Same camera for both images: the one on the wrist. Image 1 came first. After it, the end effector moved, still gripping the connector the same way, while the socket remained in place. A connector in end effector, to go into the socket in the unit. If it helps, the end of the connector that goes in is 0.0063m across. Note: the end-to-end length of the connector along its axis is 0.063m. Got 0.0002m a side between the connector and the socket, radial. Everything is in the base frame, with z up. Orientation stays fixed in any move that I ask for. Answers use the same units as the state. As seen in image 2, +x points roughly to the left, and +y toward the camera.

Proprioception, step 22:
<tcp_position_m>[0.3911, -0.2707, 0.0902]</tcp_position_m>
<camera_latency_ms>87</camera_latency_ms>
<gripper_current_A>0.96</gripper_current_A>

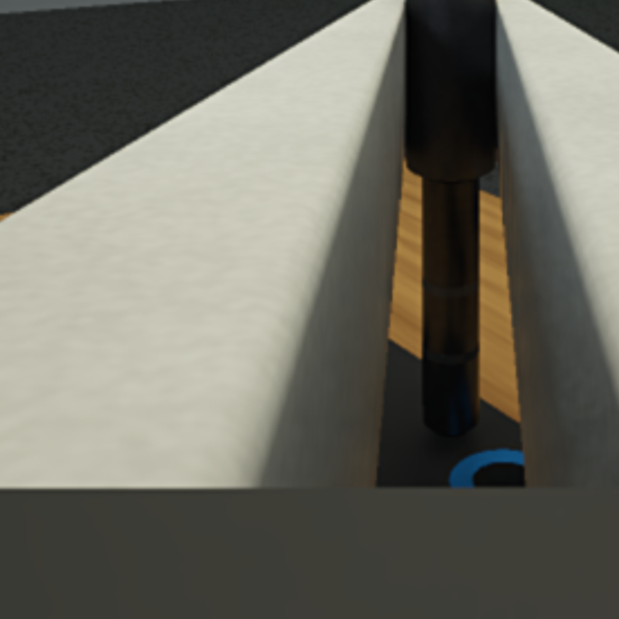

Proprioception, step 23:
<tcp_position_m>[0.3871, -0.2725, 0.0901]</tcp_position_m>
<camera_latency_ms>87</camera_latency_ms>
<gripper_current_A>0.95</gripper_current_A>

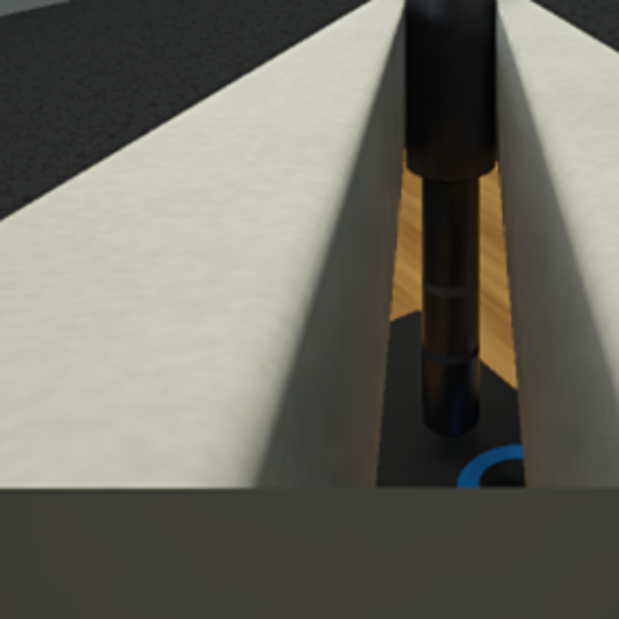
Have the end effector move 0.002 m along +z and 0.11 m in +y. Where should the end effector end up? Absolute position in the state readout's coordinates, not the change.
[0.3871, -0.1625, 0.0921]
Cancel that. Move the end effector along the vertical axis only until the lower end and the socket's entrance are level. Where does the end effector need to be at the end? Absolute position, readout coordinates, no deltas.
[0.3871, -0.2725, 0.0875]
